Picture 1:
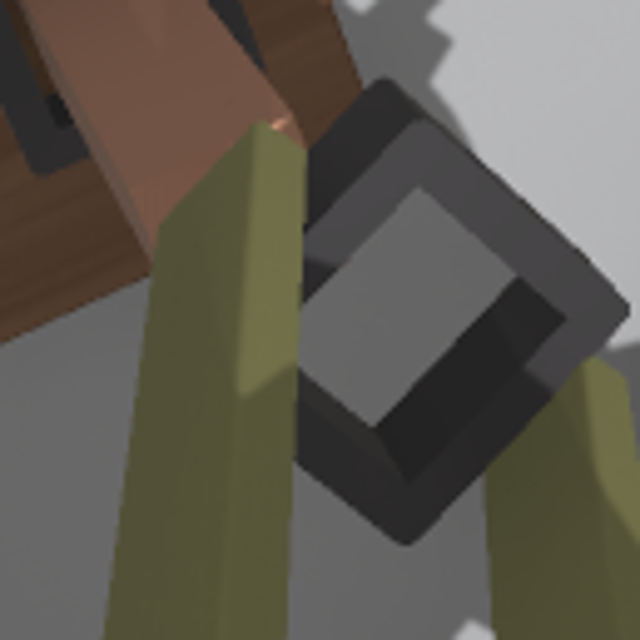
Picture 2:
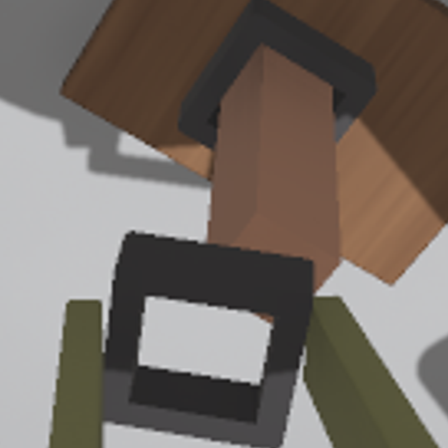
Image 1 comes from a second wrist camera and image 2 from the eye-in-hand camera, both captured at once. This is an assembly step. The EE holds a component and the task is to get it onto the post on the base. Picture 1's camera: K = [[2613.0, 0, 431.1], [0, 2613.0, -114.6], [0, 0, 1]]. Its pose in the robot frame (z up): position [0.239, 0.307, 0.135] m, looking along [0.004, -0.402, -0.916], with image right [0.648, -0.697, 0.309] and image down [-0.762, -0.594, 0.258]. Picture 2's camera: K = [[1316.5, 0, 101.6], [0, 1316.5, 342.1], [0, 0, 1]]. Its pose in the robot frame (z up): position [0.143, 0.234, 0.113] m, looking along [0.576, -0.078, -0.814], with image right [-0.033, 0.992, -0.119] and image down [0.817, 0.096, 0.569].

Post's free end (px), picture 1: (242, 226)
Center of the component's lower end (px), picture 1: (376, 286)
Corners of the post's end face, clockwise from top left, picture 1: (128, 189), (293, 114), (351, 262), (191, 337)
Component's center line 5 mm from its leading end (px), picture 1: (402, 323)
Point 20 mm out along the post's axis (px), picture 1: (334, 370)
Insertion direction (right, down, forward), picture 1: [-0.31, -0.26, 0.92]
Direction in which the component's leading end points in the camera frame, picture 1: [-0.32, -0.29, 0.90]
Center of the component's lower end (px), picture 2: (206, 323)
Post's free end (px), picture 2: (270, 273)
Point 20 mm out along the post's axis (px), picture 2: (267, 387)
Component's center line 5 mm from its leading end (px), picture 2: (202, 350)
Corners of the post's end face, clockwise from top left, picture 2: (256, 212), (341, 262), (284, 331), (201, 285)
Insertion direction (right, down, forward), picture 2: [0.12, -0.57, 0.81]
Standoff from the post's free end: 6.1 mm
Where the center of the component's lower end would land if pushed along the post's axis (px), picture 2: (210, 291)
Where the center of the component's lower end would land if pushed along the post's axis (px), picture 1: (346, 245)

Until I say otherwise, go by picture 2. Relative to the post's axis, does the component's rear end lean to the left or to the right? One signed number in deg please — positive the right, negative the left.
-1.8

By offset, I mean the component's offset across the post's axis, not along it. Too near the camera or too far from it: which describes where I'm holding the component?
Too far from it.

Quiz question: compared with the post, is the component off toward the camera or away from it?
Away from it

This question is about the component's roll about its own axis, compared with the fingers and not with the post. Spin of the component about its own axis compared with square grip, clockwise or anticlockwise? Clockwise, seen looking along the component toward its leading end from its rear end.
Clockwise

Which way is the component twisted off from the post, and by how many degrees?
Counterclockwise, 24.5°

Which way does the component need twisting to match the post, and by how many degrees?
Clockwise, 24.5°

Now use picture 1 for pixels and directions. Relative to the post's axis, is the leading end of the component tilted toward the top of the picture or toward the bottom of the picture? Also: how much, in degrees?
Up, 1.8°

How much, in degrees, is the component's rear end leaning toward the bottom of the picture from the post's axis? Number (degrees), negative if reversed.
+1.8

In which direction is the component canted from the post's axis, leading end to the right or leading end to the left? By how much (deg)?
Left, 0.8°
